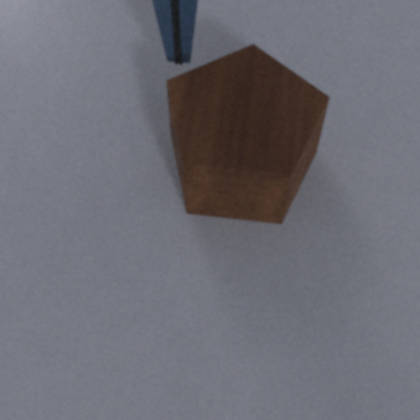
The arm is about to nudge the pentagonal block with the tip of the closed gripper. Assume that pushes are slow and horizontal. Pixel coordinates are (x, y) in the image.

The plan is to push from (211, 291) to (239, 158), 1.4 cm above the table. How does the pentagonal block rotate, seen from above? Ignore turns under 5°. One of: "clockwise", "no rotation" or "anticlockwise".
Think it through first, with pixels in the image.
In the image, it goes mostly up.
The center of mass is at (242, 138).
The push's line passes through the center of mass.
Pushing up, through the center of mass, slides it with almost no turn.
Answer: no rotation
